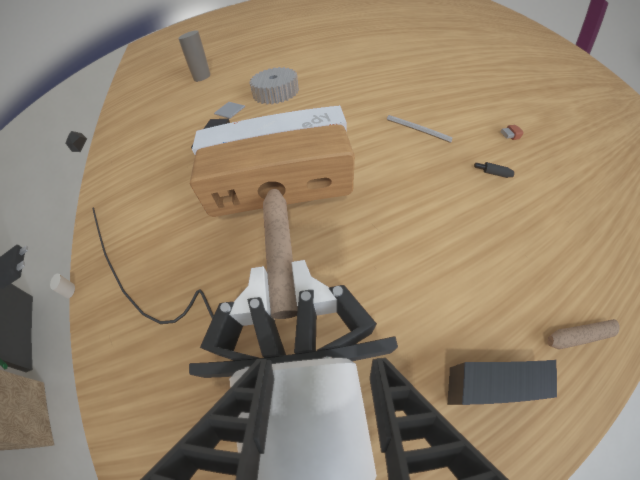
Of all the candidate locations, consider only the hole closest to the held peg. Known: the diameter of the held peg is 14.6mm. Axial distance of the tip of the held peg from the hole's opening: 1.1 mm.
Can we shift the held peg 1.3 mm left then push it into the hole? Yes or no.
Yes. It's already straight, so go ahead.
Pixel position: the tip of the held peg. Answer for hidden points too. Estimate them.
(273, 192)
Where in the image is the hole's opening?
(271, 191)
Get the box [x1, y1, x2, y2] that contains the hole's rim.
[257, 181, 285, 200]
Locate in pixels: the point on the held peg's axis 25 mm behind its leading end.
(276, 224)
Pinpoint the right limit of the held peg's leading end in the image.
(279, 192)
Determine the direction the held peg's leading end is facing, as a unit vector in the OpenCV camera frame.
[-0.15, -0.85, 0.51]
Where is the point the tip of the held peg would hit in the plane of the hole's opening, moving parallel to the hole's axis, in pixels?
(273, 191)
